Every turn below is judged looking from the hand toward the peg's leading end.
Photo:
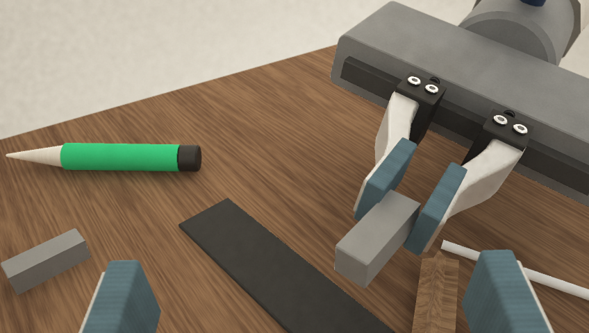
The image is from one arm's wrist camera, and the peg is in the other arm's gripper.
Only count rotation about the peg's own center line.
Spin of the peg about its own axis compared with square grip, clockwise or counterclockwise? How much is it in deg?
11 degrees clockwise

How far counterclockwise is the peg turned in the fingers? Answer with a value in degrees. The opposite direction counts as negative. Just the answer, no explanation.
-11
